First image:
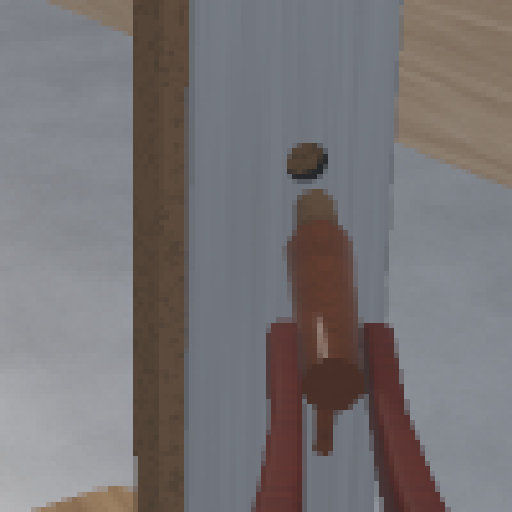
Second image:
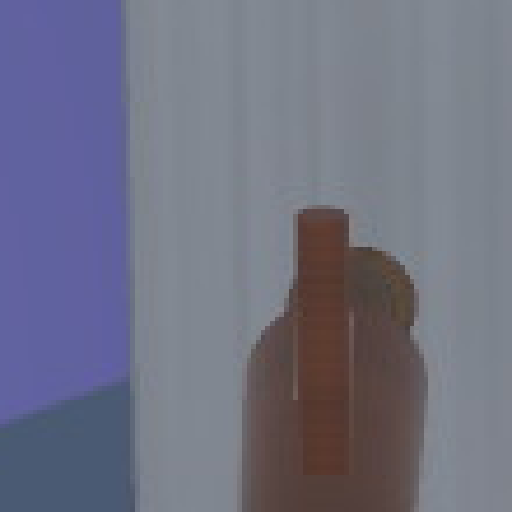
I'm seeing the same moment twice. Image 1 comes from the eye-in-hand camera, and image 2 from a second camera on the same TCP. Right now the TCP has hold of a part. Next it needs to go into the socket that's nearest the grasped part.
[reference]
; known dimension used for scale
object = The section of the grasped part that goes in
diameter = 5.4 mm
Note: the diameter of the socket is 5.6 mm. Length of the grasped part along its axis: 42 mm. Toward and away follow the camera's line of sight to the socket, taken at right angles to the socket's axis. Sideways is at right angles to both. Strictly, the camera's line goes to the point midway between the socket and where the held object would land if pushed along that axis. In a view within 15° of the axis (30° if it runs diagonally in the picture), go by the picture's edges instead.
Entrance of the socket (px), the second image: x=361, y=300
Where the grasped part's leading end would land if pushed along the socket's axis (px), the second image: x=378, y=252
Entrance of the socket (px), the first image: x=306, y=162
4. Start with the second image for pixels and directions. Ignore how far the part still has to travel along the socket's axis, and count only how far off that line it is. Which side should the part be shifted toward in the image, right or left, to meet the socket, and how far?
Left, 0.9 mm
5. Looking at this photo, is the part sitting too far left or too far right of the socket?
It's sitting too far right.
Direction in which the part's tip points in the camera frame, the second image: [0.01, -0.19, 0.98]
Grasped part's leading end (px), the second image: x=341, y=306
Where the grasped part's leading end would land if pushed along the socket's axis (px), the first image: x=299, y=181
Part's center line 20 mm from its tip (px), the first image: x=322, y=283
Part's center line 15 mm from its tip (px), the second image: x=334, y=407
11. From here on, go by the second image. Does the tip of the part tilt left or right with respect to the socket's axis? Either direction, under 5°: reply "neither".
Left
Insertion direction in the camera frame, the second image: [0.21, -0.20, 0.96]
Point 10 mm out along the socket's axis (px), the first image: x=325, y=193
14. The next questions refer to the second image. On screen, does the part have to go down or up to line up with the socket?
Down
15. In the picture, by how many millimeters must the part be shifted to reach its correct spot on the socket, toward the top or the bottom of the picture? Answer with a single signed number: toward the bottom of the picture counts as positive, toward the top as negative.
+2.6 mm
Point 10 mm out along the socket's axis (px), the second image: x=316, y=366
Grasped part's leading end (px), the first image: x=314, y=207
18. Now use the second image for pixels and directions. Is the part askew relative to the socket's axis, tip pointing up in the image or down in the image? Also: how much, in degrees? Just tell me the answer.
1° down
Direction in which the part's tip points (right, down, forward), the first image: [-0.01, -0.35, 0.94]
